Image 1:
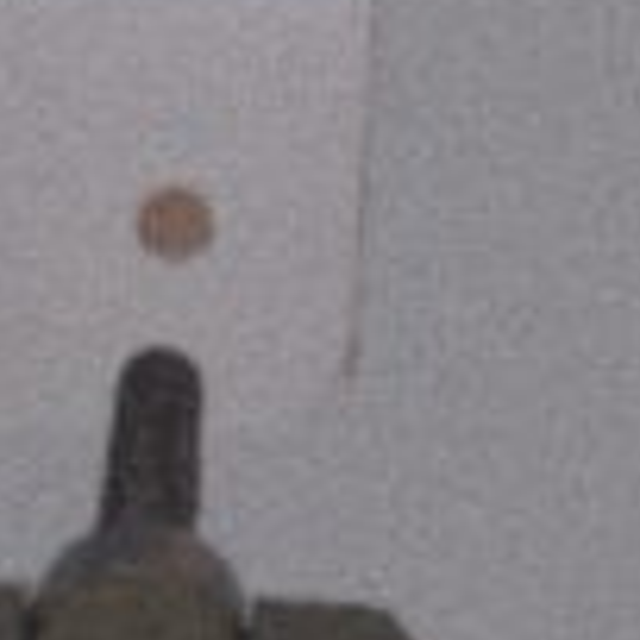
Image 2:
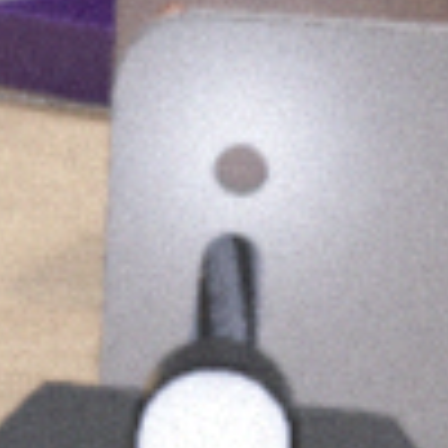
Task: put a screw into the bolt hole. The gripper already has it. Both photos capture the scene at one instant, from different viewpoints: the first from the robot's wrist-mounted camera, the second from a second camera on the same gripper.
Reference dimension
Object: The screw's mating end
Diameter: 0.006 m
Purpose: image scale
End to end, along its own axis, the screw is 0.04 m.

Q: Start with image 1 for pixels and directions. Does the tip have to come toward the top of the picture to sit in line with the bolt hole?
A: Yes

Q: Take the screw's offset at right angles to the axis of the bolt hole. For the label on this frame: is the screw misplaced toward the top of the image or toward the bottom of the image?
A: Bottom

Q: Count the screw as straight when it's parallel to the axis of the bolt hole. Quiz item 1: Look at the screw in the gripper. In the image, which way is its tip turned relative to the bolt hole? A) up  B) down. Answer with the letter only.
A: A

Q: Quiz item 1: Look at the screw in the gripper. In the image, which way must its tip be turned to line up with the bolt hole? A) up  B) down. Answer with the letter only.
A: B
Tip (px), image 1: (159, 385)
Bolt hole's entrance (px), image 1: (174, 224)
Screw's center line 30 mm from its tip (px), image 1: (142, 581)
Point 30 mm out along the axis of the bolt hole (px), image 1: (164, 331)
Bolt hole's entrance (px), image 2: (240, 170)
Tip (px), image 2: (232, 261)
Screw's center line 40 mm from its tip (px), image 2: (214, 440)
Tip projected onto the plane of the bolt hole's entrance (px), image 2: (242, 156)
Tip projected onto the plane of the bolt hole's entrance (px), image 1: (173, 244)

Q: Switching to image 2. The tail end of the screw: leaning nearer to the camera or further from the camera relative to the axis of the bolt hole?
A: Nearer
